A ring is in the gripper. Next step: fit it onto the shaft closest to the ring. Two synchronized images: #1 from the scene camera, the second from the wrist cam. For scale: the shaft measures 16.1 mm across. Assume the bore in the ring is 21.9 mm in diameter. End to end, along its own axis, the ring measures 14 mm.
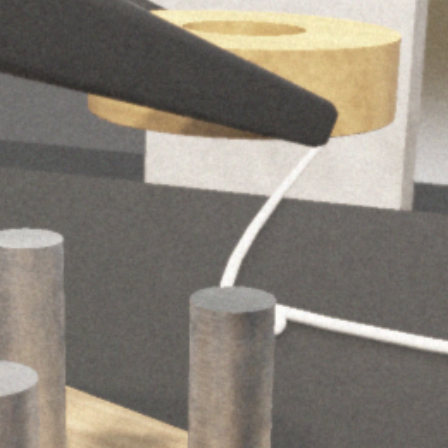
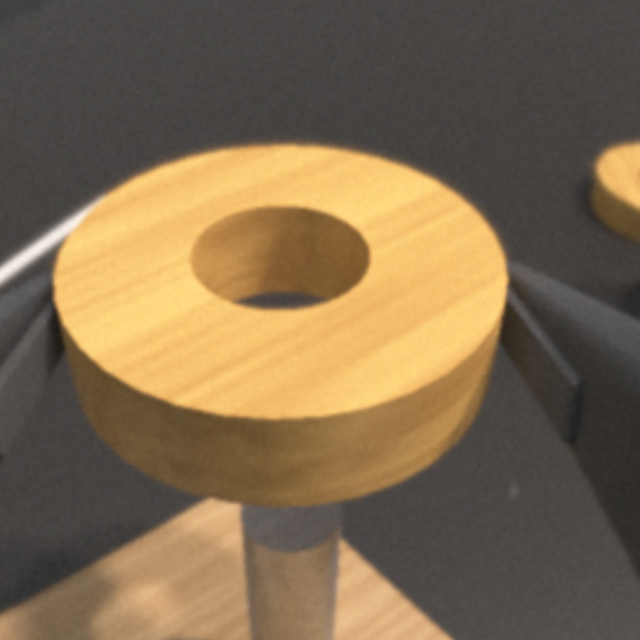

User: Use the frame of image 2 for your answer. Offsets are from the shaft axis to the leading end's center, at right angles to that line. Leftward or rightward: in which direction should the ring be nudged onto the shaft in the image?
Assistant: Rightward
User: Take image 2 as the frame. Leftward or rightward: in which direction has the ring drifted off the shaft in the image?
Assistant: Leftward
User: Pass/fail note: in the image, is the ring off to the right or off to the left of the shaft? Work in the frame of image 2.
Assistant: Off to the left
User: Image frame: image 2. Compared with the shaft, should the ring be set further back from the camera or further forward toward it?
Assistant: Further forward
